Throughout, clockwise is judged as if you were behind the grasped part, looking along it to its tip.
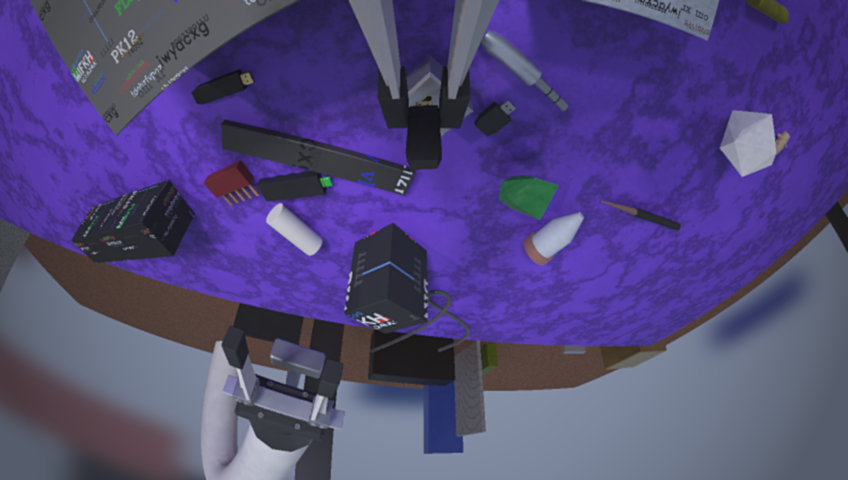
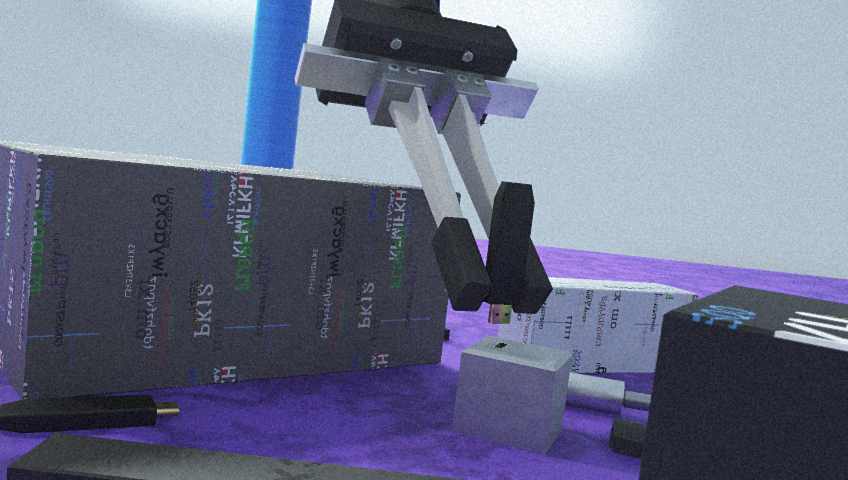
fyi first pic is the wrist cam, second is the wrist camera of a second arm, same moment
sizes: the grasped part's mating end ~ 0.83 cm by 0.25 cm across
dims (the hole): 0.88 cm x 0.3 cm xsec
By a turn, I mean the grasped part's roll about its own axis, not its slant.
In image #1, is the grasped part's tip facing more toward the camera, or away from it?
away
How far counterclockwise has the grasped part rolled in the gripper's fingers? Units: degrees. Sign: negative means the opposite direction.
3
